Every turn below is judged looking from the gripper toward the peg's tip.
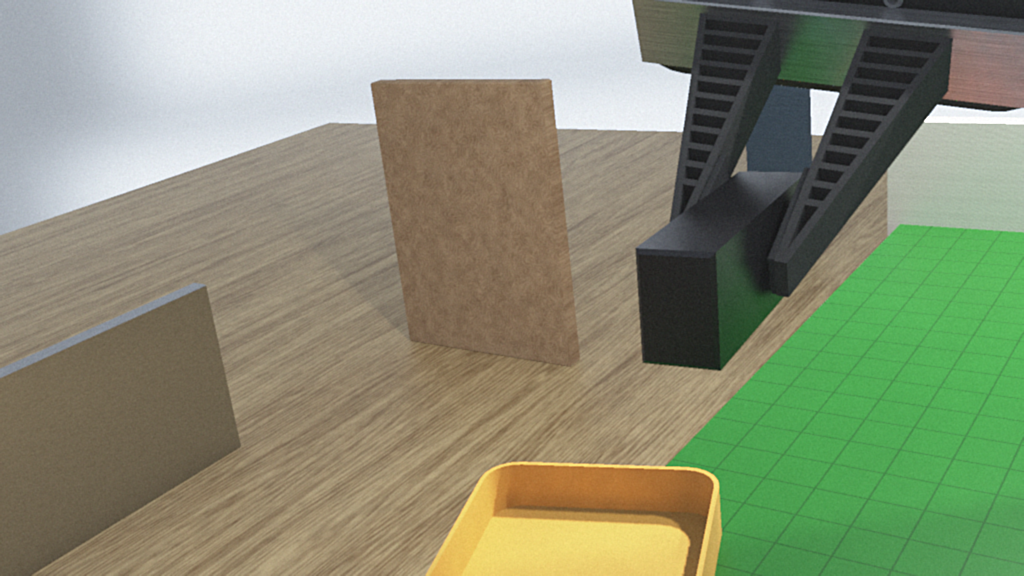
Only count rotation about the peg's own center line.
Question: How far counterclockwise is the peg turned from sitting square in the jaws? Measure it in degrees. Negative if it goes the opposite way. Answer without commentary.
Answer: -8
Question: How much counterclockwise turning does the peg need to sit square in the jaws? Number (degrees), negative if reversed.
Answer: +8
